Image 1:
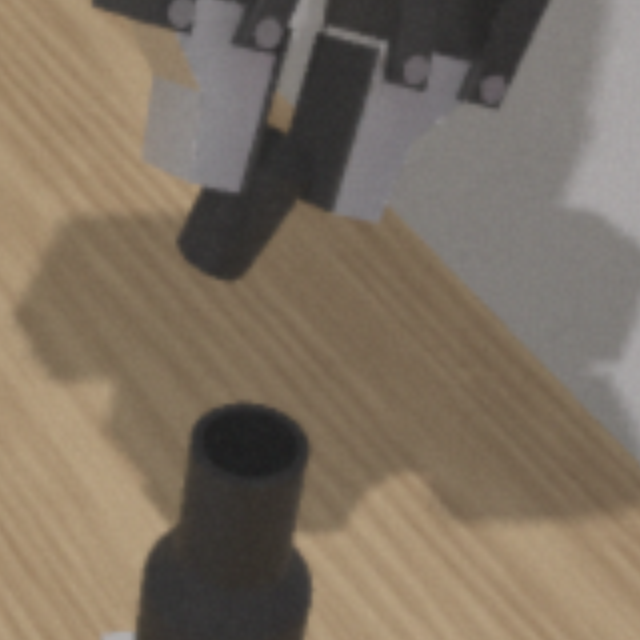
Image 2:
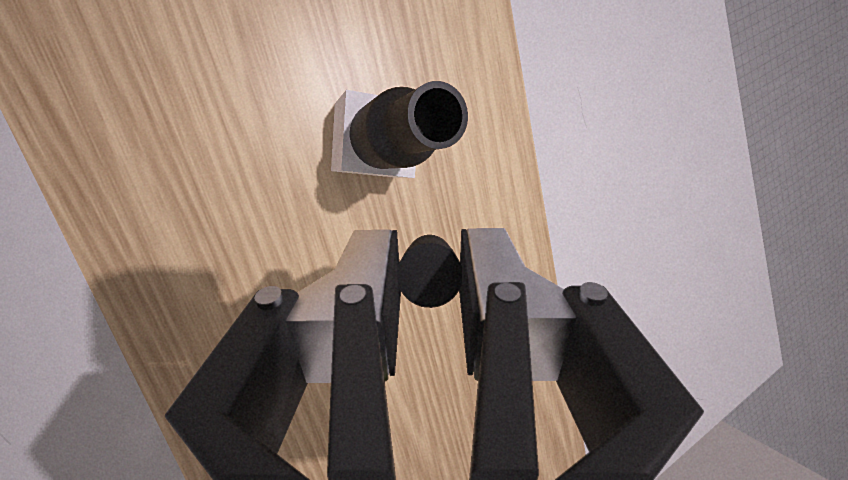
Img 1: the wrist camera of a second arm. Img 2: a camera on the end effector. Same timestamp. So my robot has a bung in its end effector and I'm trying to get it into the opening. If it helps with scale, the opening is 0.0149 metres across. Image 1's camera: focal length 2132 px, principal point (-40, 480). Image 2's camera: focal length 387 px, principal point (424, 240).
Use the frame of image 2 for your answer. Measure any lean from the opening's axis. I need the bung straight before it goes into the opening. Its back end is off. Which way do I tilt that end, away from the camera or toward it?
Away from the camera.
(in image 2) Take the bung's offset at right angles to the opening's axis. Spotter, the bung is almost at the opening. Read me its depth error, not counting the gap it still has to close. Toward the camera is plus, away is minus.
+1.2 mm
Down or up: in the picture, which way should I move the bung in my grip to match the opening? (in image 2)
up
